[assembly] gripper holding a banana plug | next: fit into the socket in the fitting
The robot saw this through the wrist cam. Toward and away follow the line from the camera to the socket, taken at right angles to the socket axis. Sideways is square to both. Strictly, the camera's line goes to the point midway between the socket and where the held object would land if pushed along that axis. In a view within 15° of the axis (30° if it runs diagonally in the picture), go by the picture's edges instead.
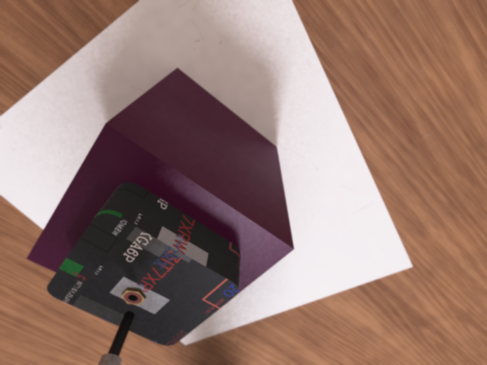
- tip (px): [130, 313]
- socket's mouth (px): [133, 297]
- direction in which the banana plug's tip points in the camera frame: [0.03, -0.51, 0.86]
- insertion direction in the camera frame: [0.03, -0.51, 0.86]
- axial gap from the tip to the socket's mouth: 10 mm
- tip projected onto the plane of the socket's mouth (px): [138, 292]
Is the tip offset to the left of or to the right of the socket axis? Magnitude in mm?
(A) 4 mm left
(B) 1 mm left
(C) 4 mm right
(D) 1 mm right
D
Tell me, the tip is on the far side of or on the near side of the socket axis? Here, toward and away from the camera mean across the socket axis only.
near side
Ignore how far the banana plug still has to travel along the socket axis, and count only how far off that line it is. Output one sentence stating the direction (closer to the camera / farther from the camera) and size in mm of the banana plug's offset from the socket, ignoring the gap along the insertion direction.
The banana plug is 5 mm closer to the camera.
